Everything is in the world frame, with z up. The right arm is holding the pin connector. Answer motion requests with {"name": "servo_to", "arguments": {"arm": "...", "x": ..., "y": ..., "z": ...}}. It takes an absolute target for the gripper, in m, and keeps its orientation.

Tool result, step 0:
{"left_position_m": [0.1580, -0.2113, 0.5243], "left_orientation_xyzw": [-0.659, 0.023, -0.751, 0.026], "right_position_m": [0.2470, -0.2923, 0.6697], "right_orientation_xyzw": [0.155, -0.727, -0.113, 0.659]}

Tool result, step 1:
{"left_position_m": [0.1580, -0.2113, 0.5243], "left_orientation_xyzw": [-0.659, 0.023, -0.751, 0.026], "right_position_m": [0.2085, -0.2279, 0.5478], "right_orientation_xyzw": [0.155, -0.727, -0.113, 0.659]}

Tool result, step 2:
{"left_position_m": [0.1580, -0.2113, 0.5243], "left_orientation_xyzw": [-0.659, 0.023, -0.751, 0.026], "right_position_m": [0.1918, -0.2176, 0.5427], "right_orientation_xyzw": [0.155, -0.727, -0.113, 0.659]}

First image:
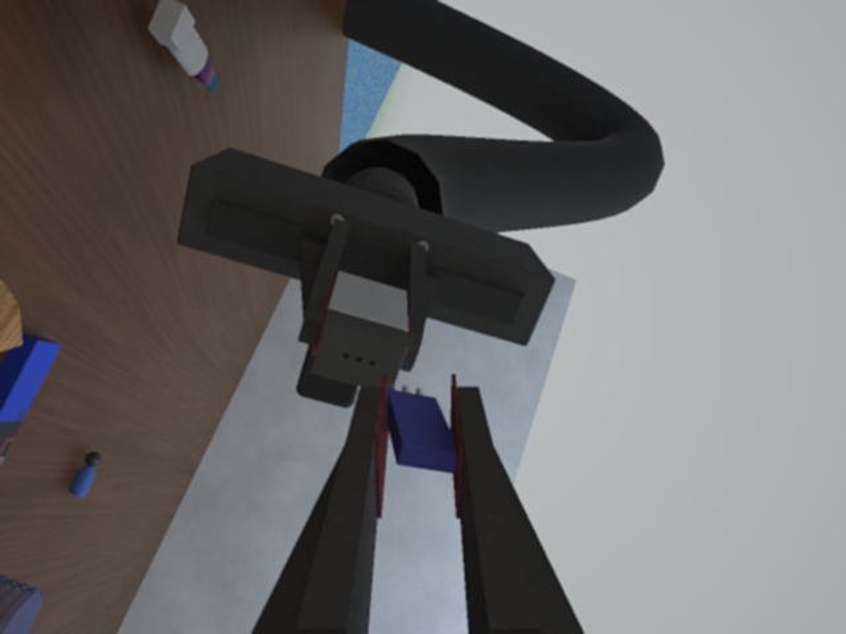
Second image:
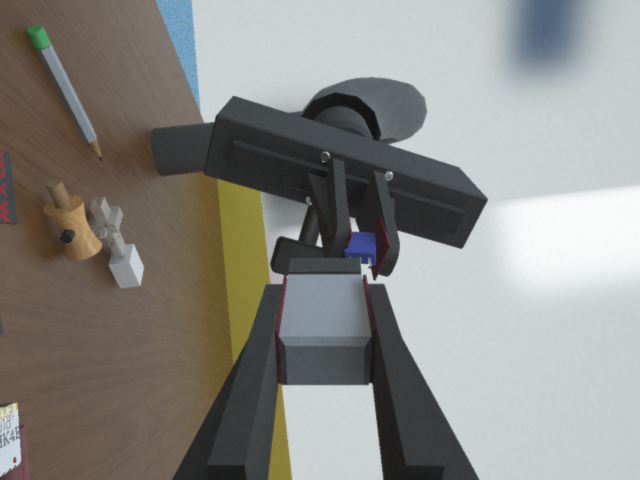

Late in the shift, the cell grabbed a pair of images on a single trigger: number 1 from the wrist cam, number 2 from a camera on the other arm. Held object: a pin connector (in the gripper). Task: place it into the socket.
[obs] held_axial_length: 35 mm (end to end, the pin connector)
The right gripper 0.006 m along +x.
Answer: {"name": "servo_to", "arguments": {"arm": "right", "x": 0.1978, "y": -0.2176, "z": 0.5427}}

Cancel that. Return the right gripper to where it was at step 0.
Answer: {"name": "servo_to", "arguments": {"arm": "right", "x": 0.2470, "y": -0.2923, "z": 0.6697}}
